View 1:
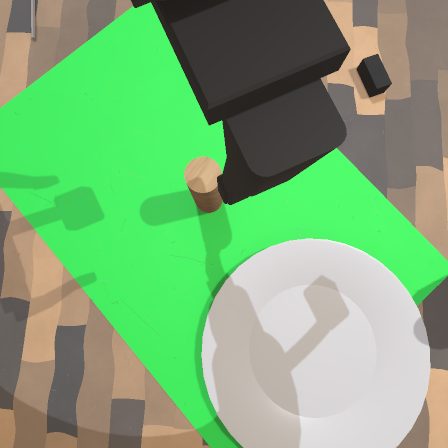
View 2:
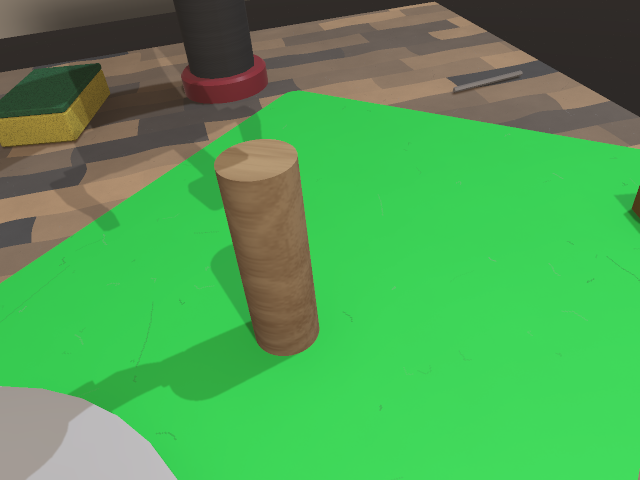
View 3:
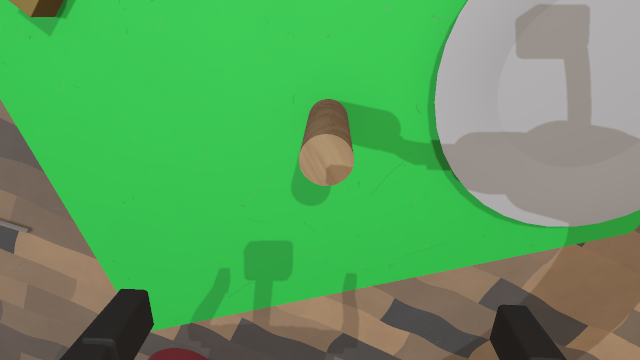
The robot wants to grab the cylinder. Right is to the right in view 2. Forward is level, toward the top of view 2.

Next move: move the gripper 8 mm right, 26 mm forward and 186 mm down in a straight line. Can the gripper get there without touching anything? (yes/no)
yes
